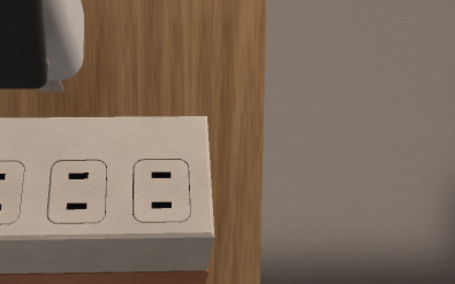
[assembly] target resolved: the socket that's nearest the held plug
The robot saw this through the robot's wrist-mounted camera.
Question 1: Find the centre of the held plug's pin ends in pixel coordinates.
(53,68)
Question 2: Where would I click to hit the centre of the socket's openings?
(77,190)
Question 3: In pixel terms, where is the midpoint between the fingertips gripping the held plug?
(23,14)
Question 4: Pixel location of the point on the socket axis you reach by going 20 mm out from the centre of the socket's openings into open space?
(70,165)
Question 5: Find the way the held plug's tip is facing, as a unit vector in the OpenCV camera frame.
[-0.02, 0.24, 0.97]
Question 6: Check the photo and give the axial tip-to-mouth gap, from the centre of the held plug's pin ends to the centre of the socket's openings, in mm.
69.2 mm
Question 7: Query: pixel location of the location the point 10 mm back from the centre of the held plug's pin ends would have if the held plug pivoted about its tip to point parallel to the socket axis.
(47,45)
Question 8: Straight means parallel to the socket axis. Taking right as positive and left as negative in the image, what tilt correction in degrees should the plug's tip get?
-4°
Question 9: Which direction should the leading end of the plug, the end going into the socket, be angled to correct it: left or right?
left
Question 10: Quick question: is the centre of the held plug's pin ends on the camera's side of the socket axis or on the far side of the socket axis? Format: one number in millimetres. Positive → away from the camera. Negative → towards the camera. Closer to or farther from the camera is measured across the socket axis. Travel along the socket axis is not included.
+3.1
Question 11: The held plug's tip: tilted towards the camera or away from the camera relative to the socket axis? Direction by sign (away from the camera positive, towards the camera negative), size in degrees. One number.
+13
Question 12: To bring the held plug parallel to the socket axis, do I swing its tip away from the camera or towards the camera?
Towards
